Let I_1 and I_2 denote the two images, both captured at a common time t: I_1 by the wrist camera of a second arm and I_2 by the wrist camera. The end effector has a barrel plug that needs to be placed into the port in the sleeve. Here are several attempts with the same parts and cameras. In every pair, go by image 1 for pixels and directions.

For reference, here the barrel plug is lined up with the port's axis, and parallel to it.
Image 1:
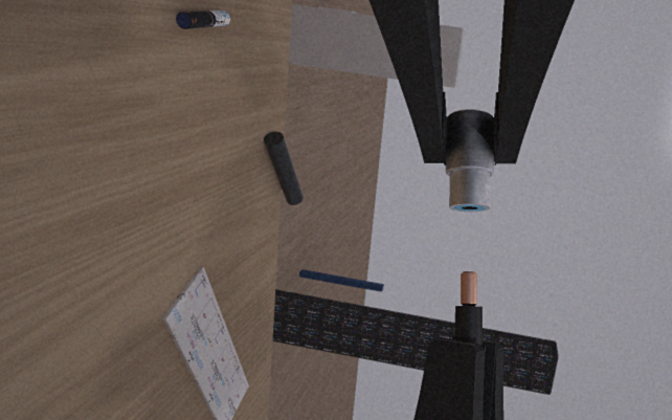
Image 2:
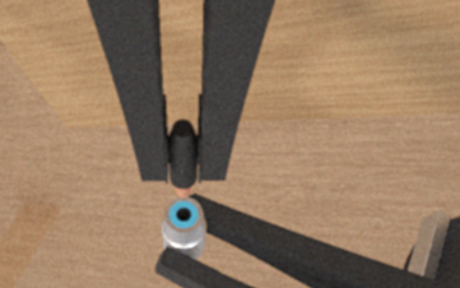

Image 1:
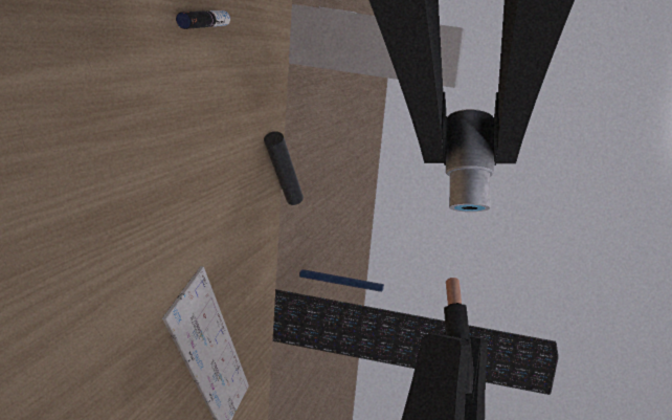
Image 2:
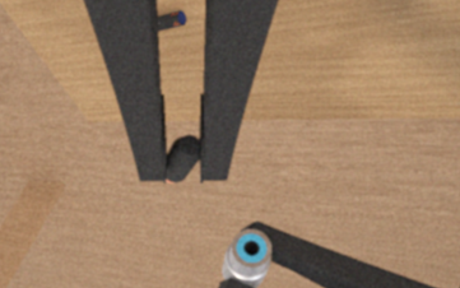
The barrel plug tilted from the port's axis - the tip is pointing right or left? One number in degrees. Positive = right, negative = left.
-7
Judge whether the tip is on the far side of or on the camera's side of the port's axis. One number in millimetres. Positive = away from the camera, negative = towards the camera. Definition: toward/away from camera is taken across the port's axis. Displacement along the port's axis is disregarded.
33.4
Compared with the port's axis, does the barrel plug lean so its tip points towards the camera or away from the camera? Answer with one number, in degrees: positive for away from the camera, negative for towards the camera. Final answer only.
12
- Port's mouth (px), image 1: (469, 208)
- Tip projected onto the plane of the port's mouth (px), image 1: (453, 224)

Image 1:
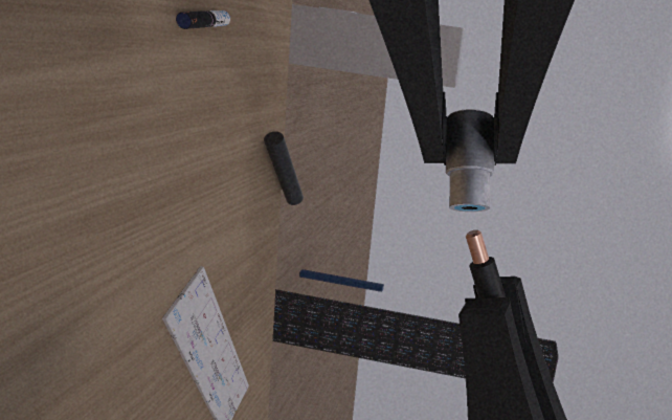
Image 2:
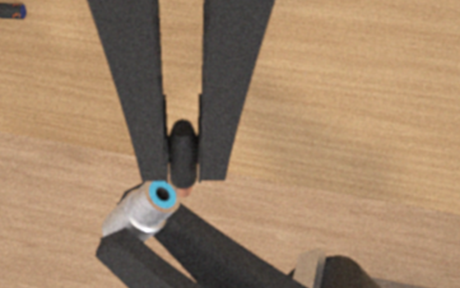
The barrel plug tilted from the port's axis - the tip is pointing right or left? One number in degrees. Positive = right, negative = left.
-17
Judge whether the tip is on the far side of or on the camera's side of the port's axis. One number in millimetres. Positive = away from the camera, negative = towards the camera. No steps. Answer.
-3.8
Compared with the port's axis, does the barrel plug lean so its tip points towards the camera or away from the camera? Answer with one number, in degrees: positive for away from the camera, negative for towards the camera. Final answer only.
-27
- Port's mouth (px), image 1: (469, 208)
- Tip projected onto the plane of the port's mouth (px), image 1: (472, 205)
